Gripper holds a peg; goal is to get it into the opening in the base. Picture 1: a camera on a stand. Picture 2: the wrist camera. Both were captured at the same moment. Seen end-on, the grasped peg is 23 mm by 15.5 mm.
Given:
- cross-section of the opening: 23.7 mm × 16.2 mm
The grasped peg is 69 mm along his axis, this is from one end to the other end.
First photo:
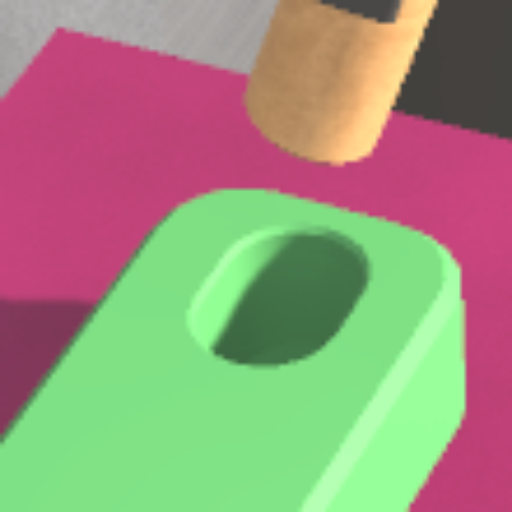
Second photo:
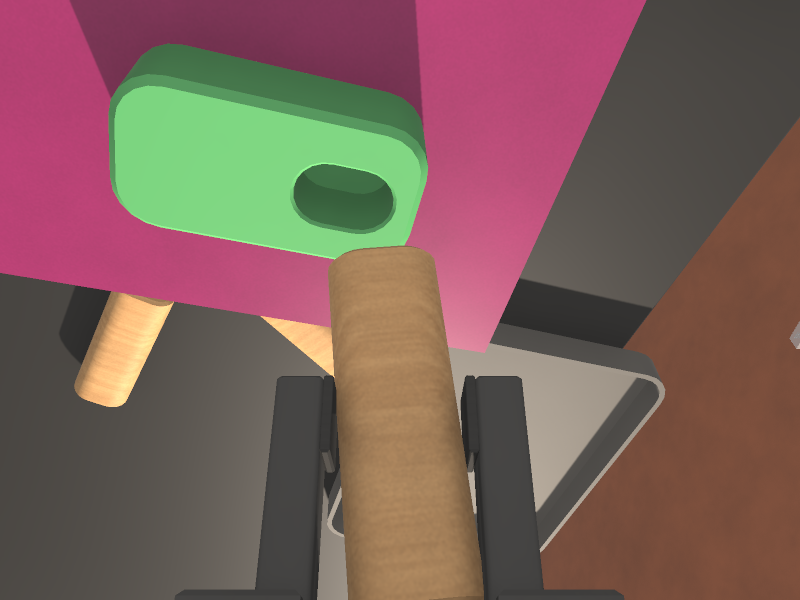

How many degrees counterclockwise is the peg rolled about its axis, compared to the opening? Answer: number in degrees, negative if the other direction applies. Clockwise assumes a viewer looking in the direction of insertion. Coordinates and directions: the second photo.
14.0

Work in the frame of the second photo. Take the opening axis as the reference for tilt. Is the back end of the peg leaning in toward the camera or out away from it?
away

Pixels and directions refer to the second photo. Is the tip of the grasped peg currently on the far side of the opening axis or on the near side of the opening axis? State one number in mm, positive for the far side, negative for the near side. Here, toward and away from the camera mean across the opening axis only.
3

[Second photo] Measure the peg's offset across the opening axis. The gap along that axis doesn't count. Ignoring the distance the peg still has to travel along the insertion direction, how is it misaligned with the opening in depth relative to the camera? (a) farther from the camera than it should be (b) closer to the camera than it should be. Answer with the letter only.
a

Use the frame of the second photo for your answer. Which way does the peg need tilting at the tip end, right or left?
Right

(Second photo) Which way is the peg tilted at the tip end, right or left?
Left

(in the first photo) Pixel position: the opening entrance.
[279, 294]

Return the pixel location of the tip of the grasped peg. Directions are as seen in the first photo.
[314, 104]

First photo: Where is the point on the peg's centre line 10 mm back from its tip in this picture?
[341, 36]

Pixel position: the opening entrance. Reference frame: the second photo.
[343, 199]

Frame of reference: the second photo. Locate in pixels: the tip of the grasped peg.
[381, 264]

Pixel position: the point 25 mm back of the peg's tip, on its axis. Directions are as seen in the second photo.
[392, 370]

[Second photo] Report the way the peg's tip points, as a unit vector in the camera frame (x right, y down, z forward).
[-0.10, -0.87, 0.49]

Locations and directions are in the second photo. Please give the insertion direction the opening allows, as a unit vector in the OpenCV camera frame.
[-0.03, -0.65, 0.76]

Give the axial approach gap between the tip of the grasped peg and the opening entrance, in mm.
21

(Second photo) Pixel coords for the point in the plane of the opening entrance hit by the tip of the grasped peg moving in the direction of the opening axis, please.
[380, 211]

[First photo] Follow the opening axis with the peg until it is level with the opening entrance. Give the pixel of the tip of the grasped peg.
[323, 247]

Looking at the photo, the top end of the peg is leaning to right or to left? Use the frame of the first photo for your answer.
right

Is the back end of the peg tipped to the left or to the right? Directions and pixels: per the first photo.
right

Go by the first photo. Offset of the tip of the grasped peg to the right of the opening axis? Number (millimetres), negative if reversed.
5

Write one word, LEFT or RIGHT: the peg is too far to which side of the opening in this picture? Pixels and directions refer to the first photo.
RIGHT
